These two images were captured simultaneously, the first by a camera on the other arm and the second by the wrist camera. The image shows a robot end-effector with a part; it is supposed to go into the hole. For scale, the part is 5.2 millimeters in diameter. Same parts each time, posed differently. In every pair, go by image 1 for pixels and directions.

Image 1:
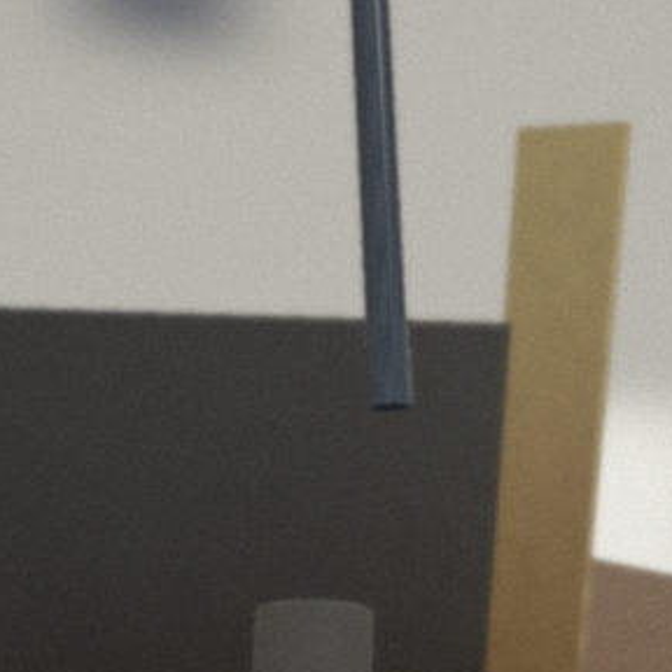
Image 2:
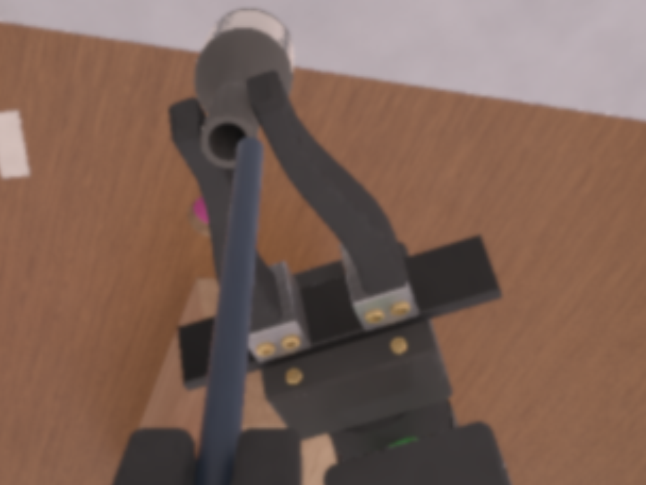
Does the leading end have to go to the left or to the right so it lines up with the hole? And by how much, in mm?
Left, 8.4 mm
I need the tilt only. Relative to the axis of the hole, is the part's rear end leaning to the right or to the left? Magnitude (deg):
Left, 3°
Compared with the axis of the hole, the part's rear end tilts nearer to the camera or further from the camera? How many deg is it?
Nearer, 9°
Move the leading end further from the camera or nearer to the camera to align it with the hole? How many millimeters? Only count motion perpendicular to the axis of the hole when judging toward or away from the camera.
Nearer, 3.7 mm
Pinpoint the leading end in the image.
[390, 407]
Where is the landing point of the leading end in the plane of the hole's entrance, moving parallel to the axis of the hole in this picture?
[389, 616]

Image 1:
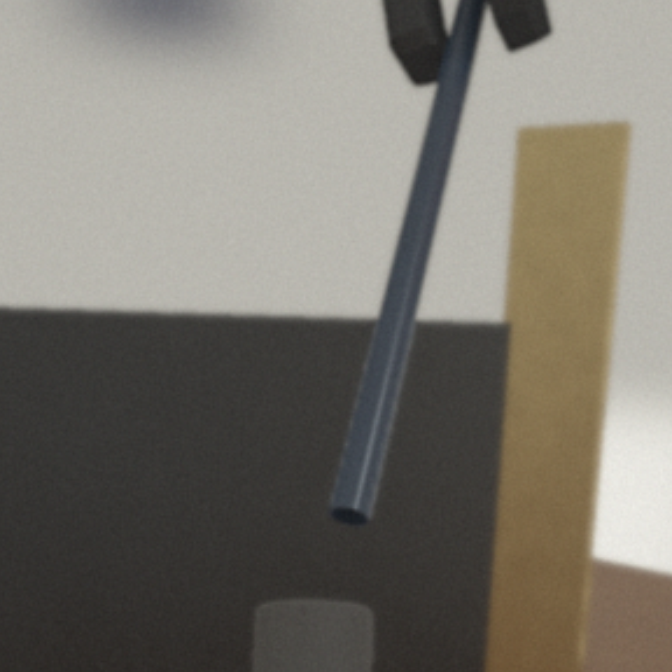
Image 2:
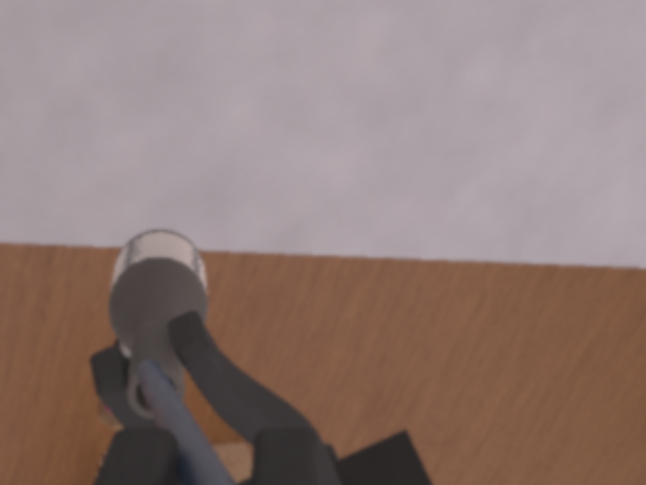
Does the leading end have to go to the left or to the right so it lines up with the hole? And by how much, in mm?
Left, 3.8 mm
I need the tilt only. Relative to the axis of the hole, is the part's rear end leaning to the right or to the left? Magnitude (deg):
Right, 11°
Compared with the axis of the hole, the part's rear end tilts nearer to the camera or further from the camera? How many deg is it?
Further, 11°
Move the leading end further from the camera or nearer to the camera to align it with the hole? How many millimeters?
Nearer, 9.7 mm
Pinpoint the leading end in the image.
[349, 516]
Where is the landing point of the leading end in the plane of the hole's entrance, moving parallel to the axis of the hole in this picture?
[347, 625]

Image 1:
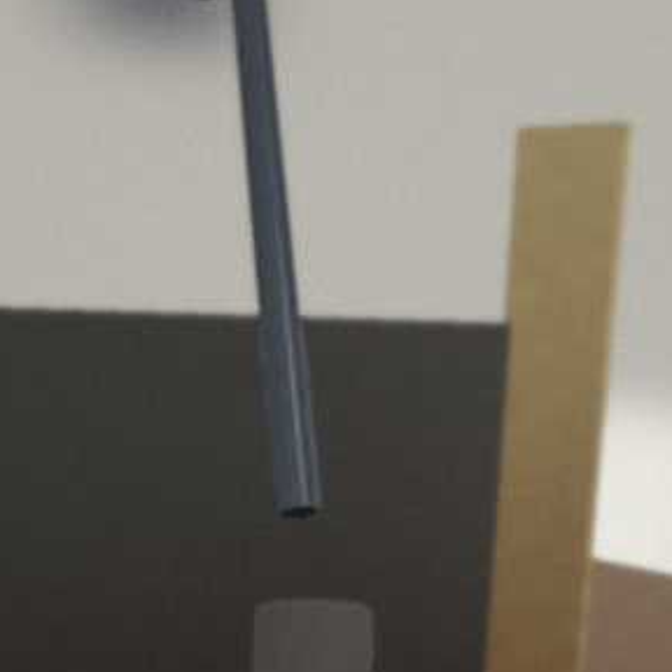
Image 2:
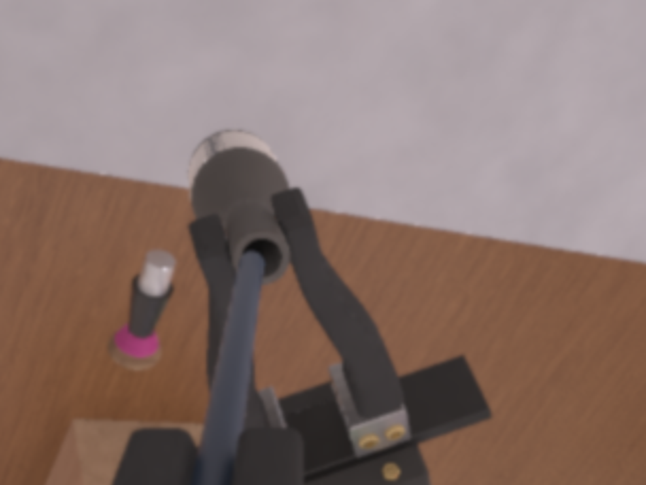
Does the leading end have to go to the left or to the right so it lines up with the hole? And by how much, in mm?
Right, 2.1 mm
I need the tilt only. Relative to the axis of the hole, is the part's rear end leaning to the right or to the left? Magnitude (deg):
Left, 7°
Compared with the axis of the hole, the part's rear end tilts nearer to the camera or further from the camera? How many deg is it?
Further, 3°
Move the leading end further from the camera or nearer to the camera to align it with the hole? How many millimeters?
Nearer, 3.3 mm
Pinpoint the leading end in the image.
[298, 512]
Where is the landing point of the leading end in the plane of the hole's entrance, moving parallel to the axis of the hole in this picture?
[294, 614]

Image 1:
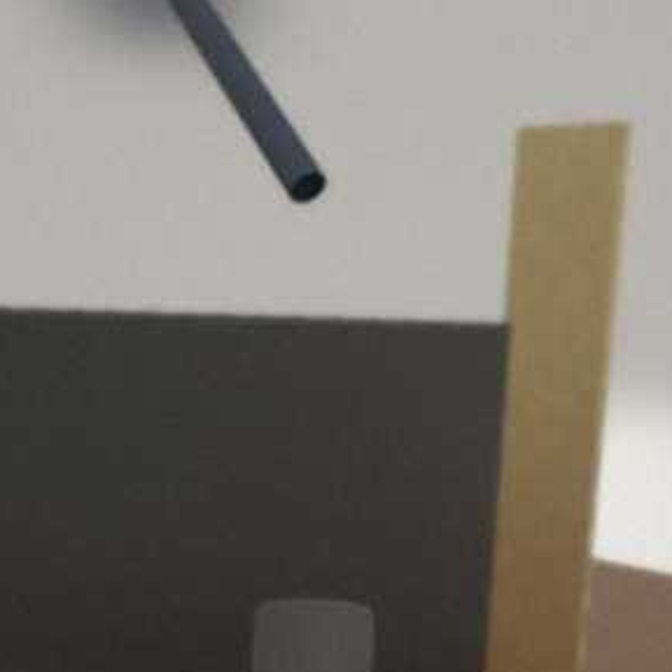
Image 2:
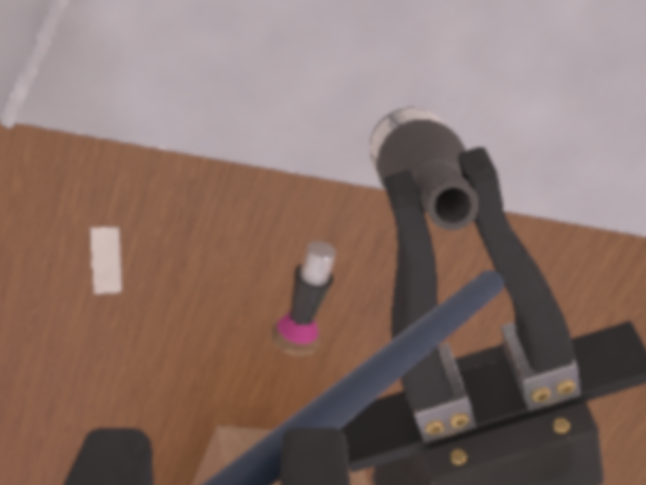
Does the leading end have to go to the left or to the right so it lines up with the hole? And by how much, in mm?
Right, 2.2 mm
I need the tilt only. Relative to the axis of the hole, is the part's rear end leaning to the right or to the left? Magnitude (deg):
Left, 27°
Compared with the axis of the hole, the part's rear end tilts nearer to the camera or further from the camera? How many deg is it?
Further, 12°
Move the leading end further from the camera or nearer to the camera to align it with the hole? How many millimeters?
Further, 4.1 mm
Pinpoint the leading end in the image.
[308, 187]
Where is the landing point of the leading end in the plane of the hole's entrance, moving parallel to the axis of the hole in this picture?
[293, 602]

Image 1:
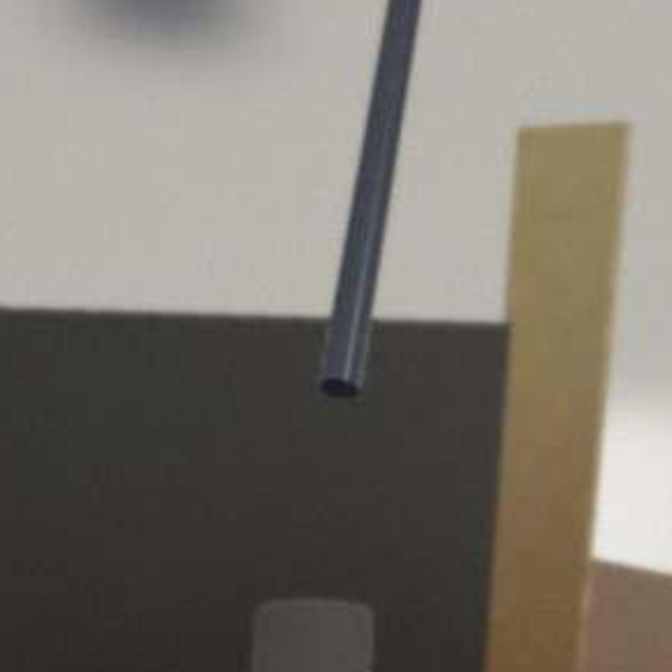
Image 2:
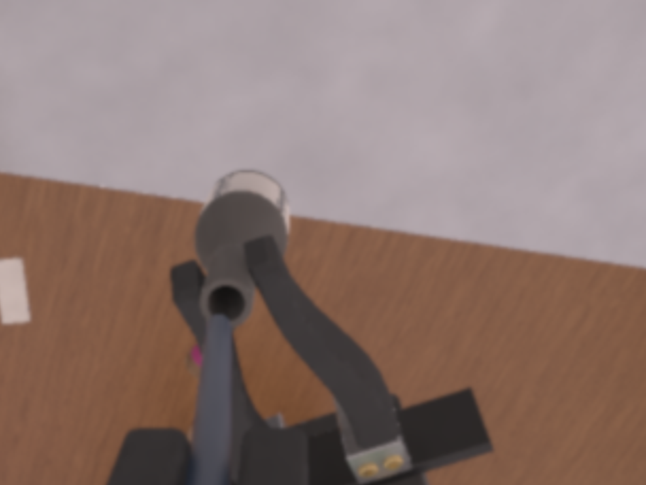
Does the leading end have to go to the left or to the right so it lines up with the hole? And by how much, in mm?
Left, 2.2 mm
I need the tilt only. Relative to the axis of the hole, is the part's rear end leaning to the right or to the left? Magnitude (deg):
Right, 7°
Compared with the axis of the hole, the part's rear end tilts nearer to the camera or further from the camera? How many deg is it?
Further, 7°
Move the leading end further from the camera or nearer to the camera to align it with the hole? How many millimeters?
Nearer, 3.8 mm
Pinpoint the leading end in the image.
[339, 388]
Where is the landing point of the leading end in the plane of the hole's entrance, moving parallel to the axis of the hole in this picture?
[334, 616]

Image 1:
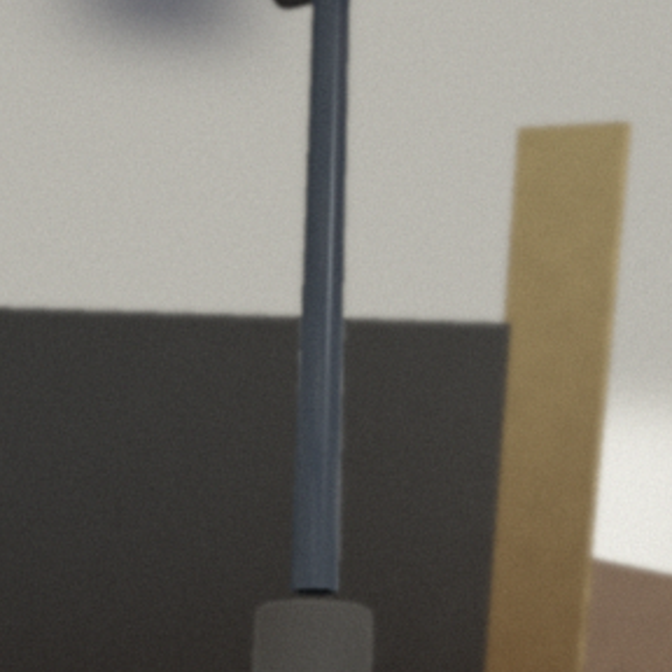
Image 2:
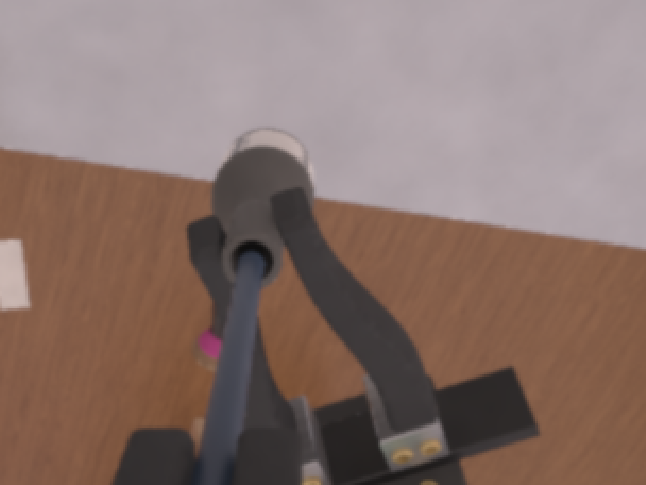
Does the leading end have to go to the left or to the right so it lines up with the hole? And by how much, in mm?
0.0 mm
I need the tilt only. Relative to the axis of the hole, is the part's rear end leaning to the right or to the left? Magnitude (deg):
0°
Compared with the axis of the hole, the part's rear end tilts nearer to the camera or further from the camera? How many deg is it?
0°
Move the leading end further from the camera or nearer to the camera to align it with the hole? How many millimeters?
0.0 mm
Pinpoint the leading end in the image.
[314, 592]
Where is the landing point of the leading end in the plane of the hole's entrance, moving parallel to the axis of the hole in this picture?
[314, 609]
